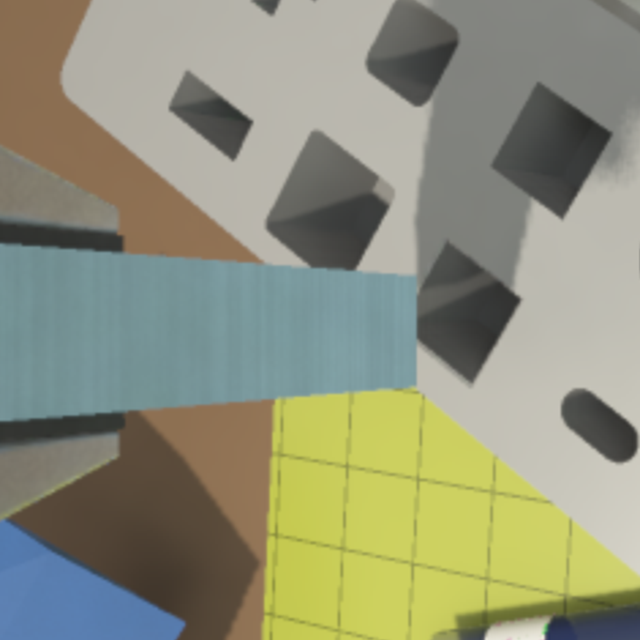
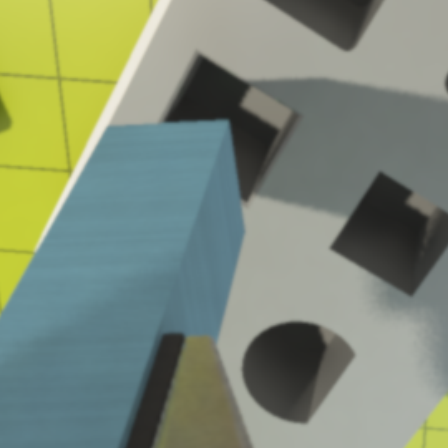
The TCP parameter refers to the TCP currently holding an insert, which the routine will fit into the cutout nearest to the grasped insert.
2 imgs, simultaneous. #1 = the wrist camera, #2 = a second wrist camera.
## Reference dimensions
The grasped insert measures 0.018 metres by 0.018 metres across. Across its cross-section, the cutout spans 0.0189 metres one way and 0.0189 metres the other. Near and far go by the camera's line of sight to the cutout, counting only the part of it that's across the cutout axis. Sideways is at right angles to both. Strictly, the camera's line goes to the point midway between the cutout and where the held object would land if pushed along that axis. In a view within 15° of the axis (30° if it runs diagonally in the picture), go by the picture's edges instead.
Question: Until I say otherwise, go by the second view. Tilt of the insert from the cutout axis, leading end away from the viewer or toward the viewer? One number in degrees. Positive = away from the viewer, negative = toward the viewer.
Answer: 0
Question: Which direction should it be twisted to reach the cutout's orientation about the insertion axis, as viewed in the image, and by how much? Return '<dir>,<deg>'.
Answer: clockwise,35
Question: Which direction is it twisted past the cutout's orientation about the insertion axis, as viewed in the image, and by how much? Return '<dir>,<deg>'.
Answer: counterclockwise,35
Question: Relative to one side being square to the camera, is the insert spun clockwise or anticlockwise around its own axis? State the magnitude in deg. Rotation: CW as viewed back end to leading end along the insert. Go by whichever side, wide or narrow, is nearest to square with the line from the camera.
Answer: Anticlockwise, 29°
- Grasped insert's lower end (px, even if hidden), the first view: (371, 331)
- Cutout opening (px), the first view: (457, 312)
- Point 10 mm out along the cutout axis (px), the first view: (426, 314)
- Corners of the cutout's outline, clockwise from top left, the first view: (445, 240), (520, 299), (470, 384), (397, 325)
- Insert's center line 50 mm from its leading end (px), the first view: (142, 332)
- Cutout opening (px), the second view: (223, 132)
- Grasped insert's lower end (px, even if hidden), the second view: (178, 178)
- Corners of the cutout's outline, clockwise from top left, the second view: (198, 54), (299, 116), (246, 204), (149, 147)
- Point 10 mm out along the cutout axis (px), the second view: (212, 153)
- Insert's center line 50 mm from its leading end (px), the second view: (110, 354)
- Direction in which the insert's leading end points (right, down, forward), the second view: [-0.02, -0.58, 0.81]
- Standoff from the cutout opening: 24 mm
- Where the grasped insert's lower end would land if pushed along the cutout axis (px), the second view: (208, 124)
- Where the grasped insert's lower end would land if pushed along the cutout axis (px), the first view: (451, 325)
